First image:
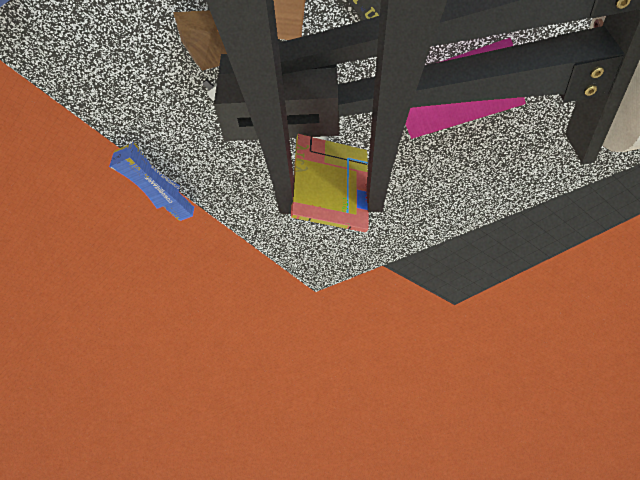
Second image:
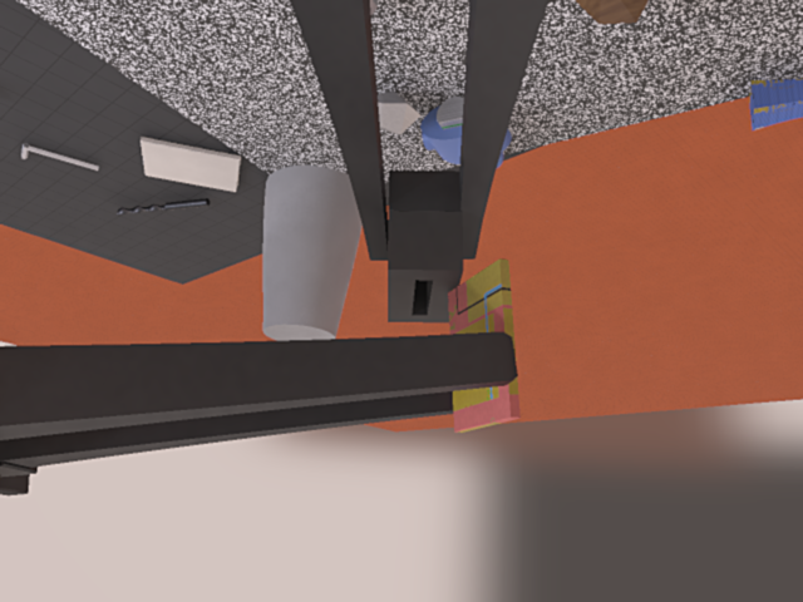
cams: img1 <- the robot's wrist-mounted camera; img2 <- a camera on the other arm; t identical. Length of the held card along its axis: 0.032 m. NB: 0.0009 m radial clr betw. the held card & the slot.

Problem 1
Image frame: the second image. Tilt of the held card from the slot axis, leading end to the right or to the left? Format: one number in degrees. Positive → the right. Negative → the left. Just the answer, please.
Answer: -2

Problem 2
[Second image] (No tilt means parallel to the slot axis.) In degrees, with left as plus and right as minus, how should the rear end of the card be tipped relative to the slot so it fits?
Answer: +2°

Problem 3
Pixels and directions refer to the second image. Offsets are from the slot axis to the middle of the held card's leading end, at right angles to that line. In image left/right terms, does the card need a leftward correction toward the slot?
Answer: Yes

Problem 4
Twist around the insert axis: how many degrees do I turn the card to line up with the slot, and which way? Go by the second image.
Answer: 21°, counterclockwise

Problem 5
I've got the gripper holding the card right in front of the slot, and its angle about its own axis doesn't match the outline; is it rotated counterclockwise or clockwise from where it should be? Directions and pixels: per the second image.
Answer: It's rotated 21° clockwise from where it should be.

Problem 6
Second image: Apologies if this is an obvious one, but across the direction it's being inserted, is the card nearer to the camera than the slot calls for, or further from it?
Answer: nearer

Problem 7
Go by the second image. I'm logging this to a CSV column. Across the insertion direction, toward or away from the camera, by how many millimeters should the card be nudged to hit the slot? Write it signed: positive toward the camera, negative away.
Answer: -16

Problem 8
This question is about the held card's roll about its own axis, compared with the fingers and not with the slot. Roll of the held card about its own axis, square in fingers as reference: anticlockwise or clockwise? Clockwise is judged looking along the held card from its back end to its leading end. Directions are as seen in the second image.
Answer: Clockwise

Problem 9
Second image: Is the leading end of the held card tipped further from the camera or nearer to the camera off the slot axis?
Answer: Nearer

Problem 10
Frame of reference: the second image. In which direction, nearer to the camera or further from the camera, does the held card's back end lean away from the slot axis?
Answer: Further
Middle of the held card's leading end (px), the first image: (332, 143)
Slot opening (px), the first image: (278, 120)
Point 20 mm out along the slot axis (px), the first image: (276, 168)
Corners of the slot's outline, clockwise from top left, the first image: (237, 117), (318, 113), (319, 123), (239, 127)
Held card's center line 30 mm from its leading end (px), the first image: (330, 218)
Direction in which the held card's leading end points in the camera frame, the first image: [0.03, -0.85, 0.53]
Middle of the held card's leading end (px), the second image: (476, 276)
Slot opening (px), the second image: (421, 299)
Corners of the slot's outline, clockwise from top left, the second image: (415, 279), (433, 280), (427, 315), (411, 315)
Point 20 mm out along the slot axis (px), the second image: (421, 381)
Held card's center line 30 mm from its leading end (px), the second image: (484, 416)
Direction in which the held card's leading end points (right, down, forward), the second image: [-0.03, -0.96, 0.29]
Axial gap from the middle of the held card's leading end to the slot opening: 0 mm
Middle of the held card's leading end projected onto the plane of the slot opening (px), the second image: (476, 274)
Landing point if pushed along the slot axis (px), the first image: (332, 142)

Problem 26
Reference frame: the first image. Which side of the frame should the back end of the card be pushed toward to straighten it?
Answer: Right

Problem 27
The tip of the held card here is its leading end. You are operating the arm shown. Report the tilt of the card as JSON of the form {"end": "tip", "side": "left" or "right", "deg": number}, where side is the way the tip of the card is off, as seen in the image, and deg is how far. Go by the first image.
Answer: {"end": "tip", "side": "right", "deg": 2}
